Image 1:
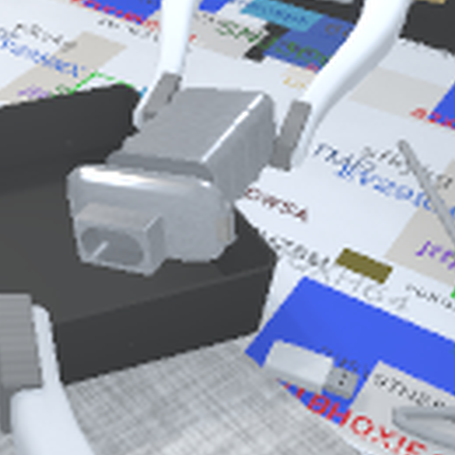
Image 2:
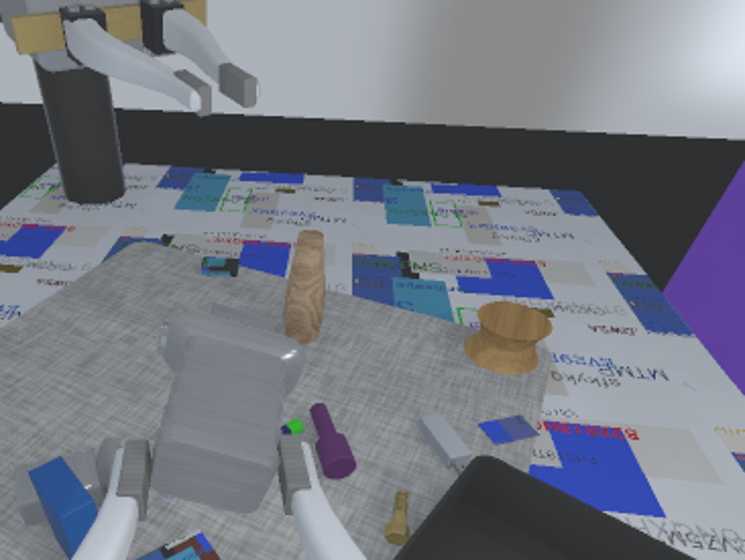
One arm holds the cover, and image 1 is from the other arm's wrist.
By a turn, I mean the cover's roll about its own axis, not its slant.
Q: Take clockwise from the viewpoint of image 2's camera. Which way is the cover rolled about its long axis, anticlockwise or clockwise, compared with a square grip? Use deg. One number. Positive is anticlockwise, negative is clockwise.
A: -14.0
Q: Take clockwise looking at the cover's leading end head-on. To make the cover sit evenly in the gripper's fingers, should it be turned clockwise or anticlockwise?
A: clockwise
